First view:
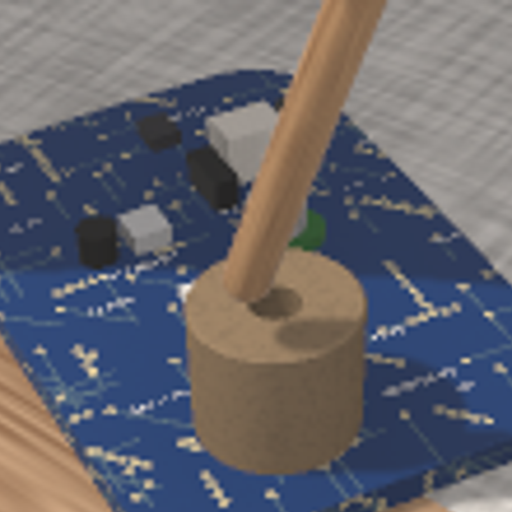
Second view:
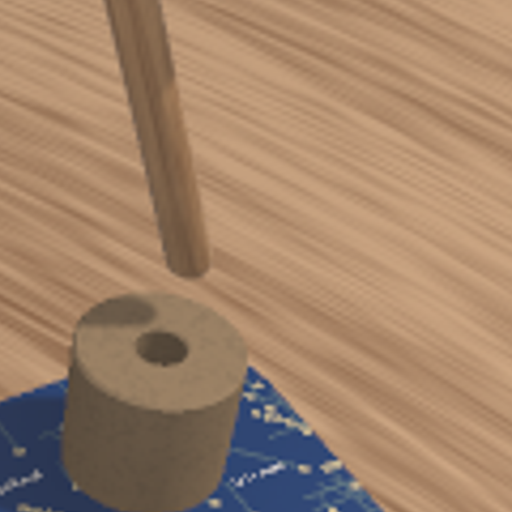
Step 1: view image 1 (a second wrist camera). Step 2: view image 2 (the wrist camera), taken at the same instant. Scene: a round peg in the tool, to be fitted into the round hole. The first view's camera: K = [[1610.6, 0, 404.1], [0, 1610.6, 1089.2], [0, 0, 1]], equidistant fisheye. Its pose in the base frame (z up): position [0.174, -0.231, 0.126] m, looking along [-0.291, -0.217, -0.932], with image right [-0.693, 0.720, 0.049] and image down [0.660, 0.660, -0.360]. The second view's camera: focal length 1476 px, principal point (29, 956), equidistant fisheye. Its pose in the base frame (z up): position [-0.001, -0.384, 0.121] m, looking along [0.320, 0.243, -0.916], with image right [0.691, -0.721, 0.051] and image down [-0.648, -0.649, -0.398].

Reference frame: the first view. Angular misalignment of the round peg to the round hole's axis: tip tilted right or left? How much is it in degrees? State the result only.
Left, 16°
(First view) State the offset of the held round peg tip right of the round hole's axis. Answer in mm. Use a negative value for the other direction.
-3.2
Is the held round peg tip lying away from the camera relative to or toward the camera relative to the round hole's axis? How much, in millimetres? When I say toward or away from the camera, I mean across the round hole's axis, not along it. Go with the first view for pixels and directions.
Toward, 5.2 mm
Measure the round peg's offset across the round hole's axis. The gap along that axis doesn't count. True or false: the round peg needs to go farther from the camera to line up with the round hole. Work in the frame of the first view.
True
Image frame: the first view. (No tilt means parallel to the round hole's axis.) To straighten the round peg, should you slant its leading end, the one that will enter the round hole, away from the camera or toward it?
toward
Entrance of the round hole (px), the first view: (275, 300)
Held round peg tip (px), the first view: (241, 295)
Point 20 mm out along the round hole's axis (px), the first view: (273, 137)
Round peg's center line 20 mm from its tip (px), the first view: (302, 132)
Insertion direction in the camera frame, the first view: [-0.05, 0.36, 0.93]
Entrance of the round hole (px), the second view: (161, 346)
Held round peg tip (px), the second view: (192, 274)
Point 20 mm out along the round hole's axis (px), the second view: (187, 189)
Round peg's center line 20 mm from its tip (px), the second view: (157, 113)
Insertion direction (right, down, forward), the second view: [-0.05, 0.40, 0.92]
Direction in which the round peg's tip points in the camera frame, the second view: [0.23, 0.40, 0.89]
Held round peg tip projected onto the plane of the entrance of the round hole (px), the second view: (185, 312)
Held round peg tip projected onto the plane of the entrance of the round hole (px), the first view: (242, 336)
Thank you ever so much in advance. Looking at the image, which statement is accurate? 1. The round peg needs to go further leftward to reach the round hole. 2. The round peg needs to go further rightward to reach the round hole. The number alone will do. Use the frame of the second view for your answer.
1
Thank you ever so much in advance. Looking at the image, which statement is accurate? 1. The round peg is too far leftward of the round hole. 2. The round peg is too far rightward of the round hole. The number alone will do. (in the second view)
2
